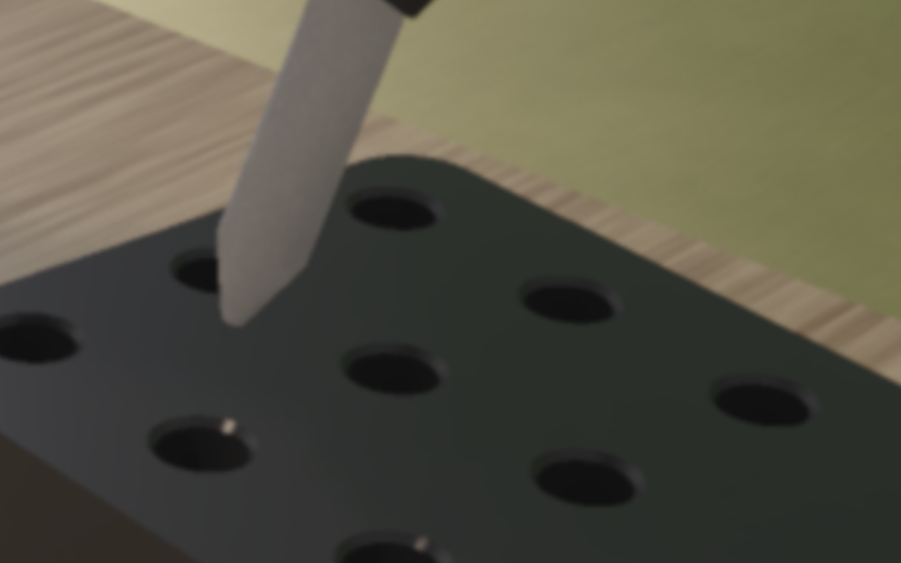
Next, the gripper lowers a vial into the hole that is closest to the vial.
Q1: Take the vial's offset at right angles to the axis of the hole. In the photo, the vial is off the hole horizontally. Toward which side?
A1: The right side

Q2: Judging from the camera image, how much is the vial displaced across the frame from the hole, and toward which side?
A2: 2 mm toward the right

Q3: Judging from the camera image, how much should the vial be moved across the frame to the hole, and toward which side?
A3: 2 mm toward the left

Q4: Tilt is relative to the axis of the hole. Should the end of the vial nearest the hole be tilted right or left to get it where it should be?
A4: right

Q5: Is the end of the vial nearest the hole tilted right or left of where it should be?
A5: left

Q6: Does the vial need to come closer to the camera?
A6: No.

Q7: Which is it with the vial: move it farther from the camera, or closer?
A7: Move it farther from the camera, 4 mm.

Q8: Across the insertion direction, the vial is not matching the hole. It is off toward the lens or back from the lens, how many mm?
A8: Toward the lens, 4 mm.

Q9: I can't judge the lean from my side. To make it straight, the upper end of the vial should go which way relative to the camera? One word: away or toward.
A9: toward

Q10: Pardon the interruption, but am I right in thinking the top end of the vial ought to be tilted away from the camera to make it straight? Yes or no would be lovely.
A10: No

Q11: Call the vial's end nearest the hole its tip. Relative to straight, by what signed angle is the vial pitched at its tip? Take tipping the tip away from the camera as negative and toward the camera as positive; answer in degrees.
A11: +4°
